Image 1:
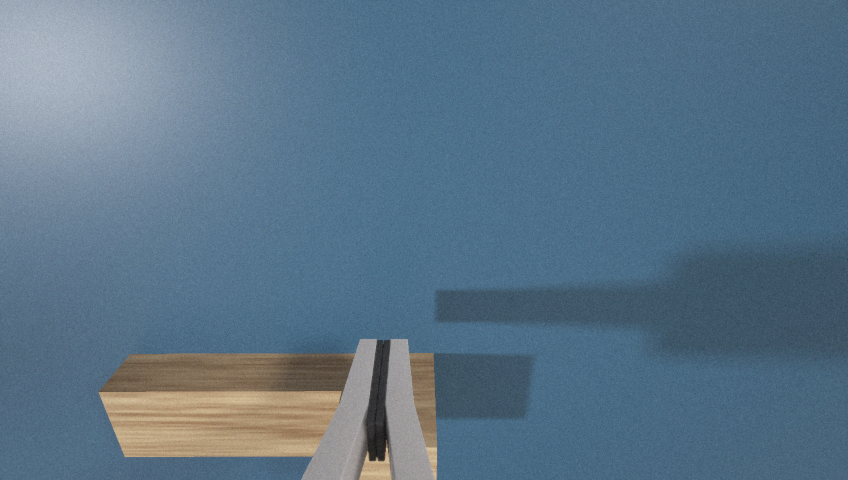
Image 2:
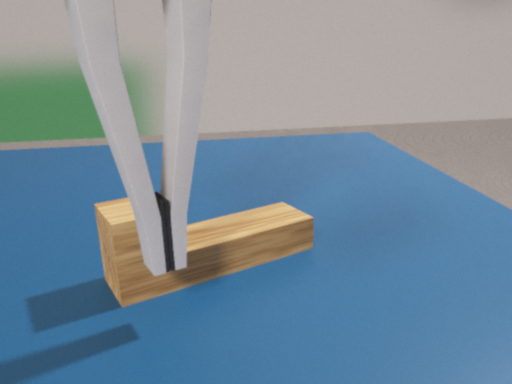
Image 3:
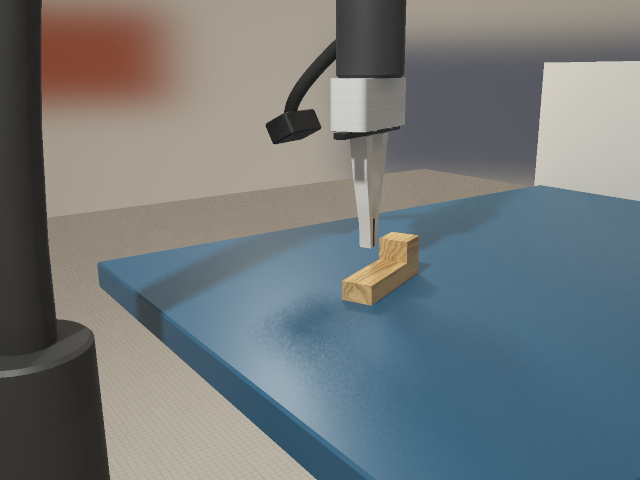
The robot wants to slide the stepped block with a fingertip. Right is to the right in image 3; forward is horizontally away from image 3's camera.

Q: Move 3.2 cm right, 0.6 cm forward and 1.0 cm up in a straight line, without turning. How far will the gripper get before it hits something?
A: About 1.9 cm
